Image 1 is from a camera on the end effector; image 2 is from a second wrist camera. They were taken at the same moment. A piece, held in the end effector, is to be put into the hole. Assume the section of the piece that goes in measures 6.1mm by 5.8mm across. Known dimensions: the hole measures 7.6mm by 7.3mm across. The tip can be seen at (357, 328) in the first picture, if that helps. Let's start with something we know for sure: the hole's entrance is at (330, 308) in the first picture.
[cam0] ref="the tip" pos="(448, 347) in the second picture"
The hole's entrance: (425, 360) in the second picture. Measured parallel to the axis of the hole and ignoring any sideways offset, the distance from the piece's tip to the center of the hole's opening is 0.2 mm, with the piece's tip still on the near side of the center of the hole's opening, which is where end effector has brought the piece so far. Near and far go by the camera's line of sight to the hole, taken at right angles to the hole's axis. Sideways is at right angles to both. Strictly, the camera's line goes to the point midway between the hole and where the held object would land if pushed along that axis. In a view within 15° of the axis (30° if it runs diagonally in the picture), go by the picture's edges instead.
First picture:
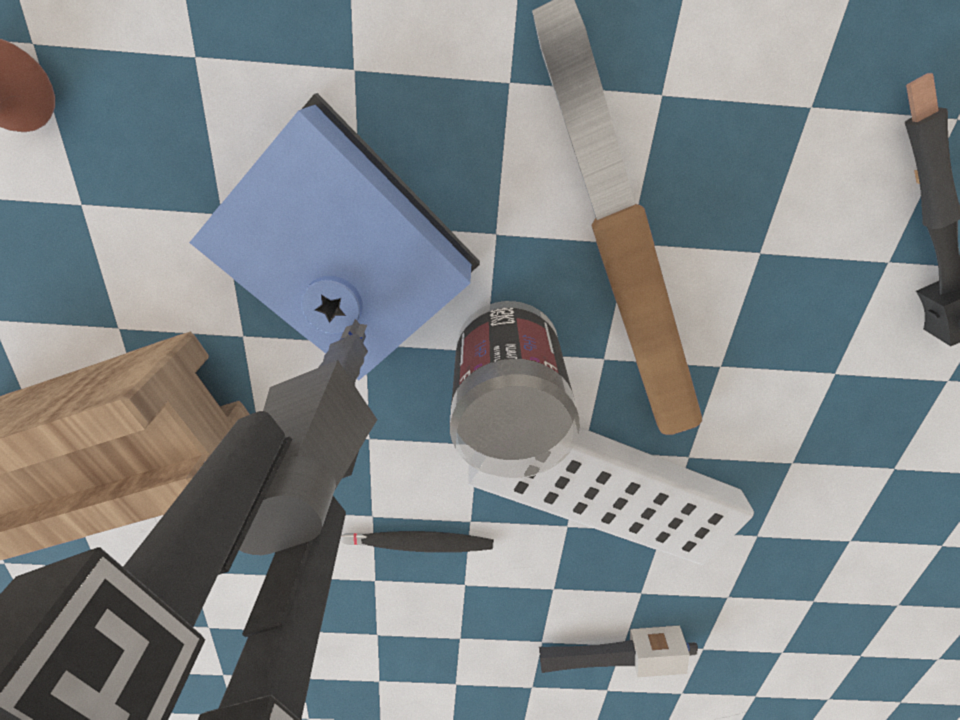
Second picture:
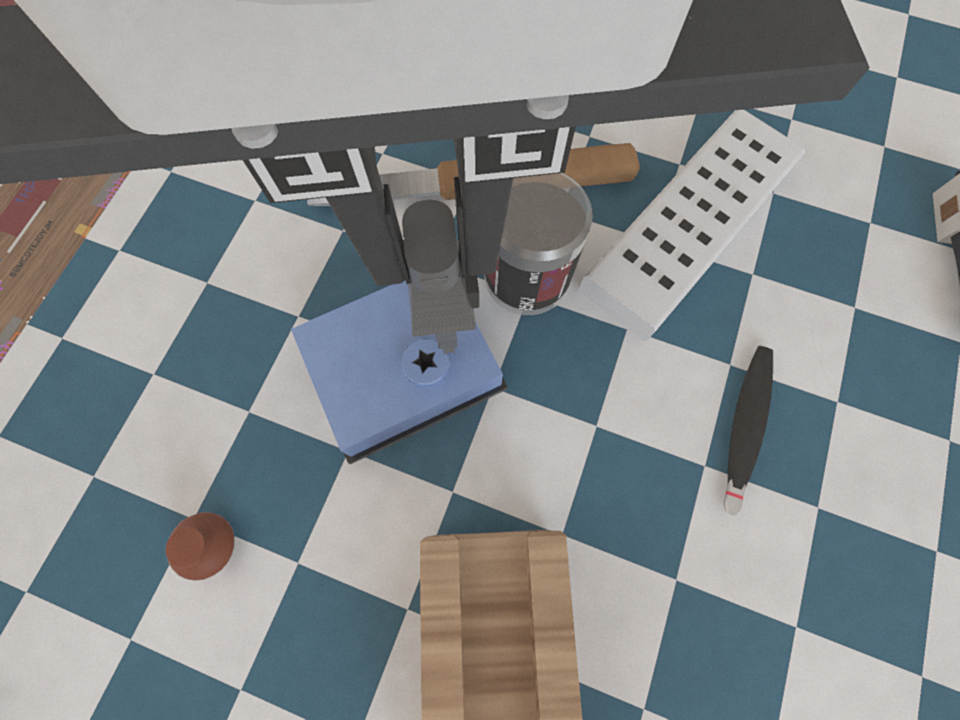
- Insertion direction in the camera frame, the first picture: [0.00, -0.50, 0.86]
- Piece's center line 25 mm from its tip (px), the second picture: (444, 319)
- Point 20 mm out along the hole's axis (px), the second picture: (418, 340)
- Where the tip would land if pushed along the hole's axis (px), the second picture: (448, 347)
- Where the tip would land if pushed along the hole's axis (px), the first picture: (357, 328)

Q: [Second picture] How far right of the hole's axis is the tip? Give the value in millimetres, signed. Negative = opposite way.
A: 9

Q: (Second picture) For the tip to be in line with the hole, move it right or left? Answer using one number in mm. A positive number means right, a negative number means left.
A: -9

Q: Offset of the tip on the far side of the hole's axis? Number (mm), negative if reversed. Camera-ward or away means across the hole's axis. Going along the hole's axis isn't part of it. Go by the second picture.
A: 3

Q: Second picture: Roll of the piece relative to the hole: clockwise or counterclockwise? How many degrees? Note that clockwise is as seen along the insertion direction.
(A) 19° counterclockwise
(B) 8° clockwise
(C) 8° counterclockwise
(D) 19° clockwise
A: D

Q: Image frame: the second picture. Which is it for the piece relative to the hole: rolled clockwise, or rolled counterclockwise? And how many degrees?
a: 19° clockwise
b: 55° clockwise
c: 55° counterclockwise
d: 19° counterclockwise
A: a

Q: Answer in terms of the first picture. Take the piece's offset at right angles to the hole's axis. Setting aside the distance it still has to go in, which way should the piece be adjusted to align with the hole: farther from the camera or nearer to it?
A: Nearer

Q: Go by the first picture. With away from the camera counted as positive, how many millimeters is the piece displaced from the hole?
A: 2 mm
